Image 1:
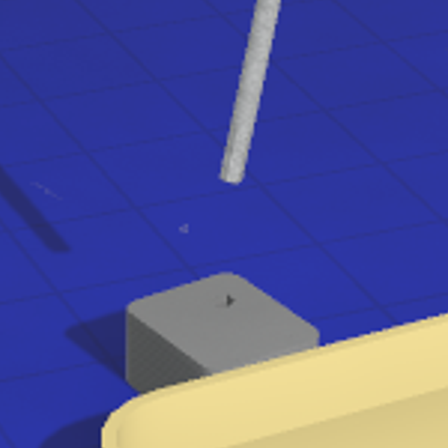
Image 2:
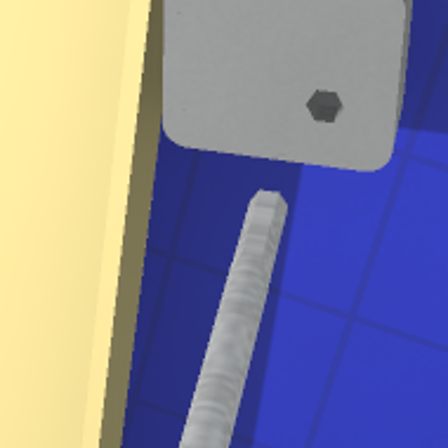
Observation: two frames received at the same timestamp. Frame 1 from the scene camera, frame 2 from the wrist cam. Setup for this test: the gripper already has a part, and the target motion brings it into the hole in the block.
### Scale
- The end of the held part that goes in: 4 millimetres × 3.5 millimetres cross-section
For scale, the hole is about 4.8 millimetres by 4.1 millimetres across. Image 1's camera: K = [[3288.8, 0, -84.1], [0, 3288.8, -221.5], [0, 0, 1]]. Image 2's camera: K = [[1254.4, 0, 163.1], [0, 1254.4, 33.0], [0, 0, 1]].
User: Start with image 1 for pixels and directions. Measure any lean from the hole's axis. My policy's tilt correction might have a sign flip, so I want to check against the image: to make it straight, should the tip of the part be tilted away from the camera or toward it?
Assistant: The tip should be tilted away from the camera.
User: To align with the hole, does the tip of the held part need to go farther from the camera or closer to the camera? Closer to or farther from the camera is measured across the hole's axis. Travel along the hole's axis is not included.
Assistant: farther
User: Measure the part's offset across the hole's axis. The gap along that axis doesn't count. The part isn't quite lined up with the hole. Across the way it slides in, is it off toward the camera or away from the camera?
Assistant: toward
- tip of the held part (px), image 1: (230, 180)
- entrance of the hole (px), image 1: (222, 300)
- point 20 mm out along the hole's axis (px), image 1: (222, 201)
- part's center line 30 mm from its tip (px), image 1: (264, 20)
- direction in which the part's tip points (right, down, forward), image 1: [-0.18, 0.96, 0.21]
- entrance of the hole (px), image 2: (325, 106)
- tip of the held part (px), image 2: (269, 202)
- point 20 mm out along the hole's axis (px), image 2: (298, 182)
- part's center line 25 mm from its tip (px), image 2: (218, 392)
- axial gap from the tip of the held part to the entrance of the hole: 25.1 mm
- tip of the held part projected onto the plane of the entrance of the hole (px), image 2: (306, 104)
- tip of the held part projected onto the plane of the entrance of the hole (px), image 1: (229, 305)
